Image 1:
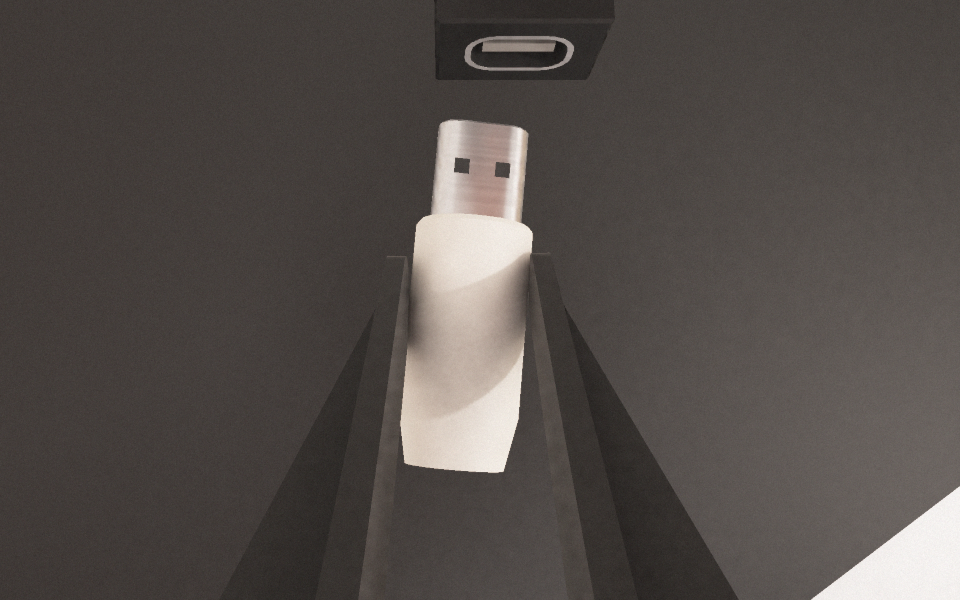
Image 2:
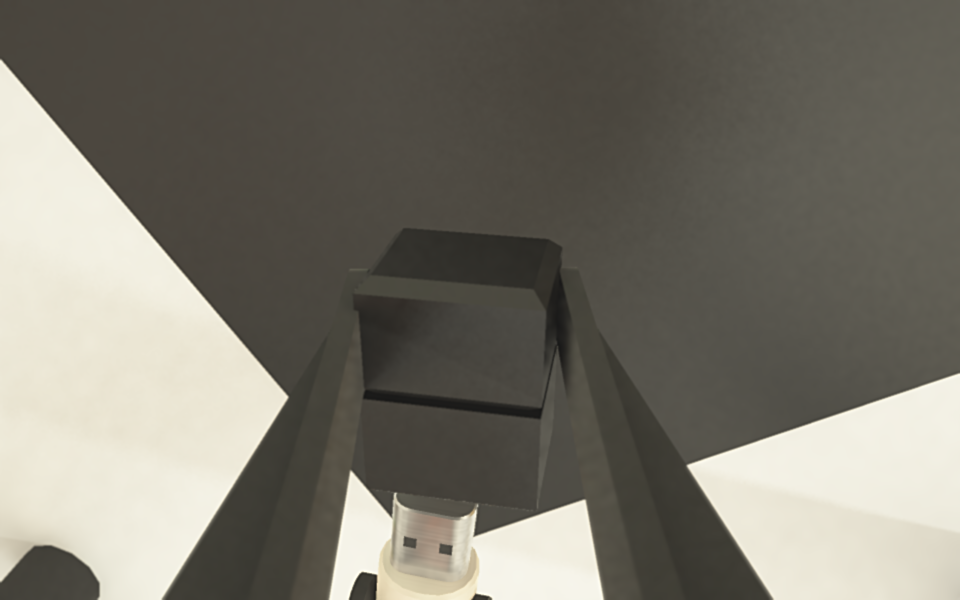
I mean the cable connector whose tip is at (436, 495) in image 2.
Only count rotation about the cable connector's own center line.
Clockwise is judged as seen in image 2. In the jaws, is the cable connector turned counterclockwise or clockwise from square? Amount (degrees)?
Counterclockwise, 5°
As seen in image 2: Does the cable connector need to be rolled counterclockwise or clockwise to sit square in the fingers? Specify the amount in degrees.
Clockwise, 5°
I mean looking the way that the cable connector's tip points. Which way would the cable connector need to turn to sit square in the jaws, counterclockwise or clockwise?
Counterclockwise
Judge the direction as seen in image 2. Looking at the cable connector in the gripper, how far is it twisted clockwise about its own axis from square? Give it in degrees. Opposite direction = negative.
-5
